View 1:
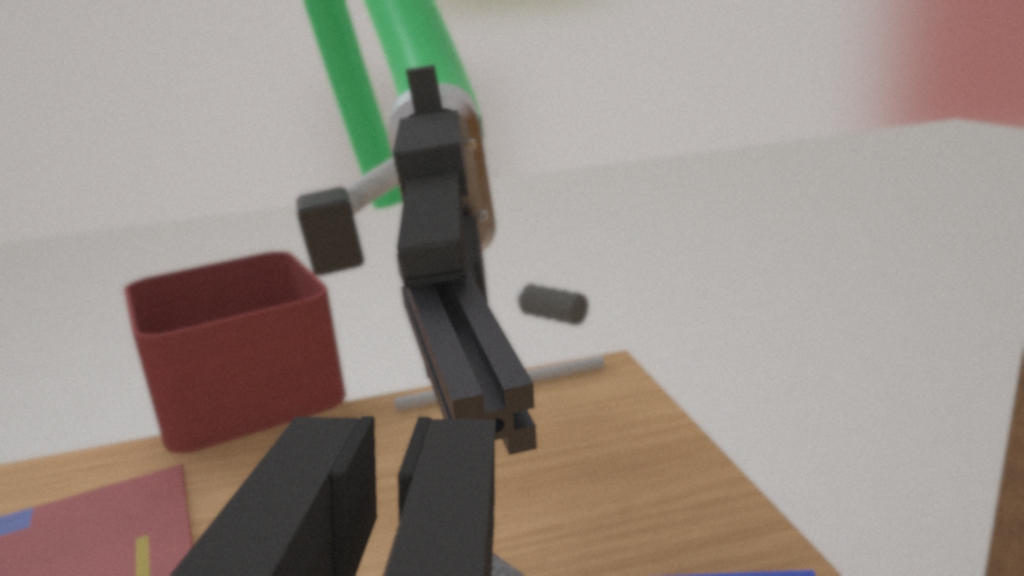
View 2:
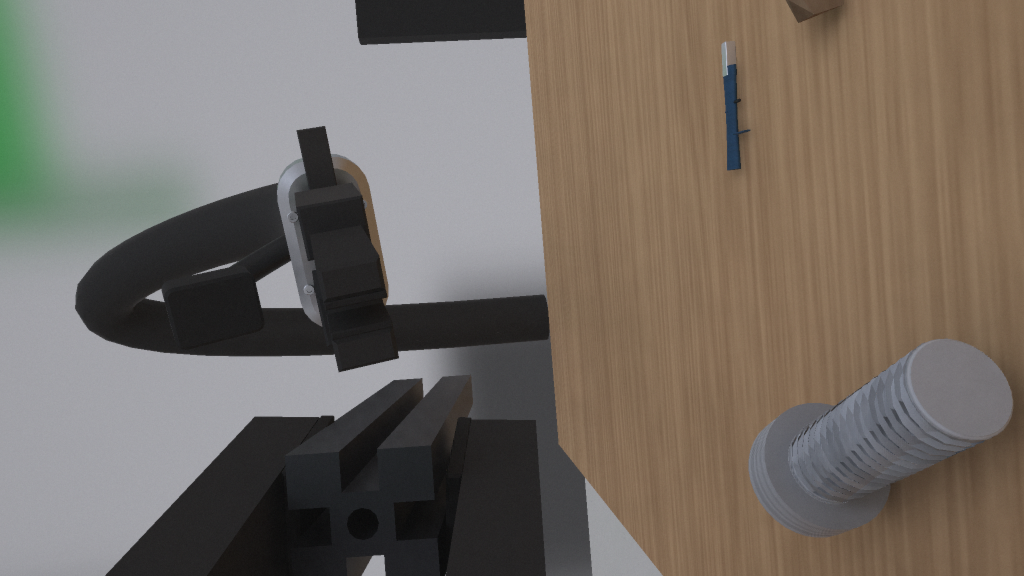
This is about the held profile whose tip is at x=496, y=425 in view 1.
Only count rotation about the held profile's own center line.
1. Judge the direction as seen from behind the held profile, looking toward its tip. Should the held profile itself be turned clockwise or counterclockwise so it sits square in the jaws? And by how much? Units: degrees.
5° clockwise
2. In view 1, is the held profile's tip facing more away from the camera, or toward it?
toward
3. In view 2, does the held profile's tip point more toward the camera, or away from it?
away
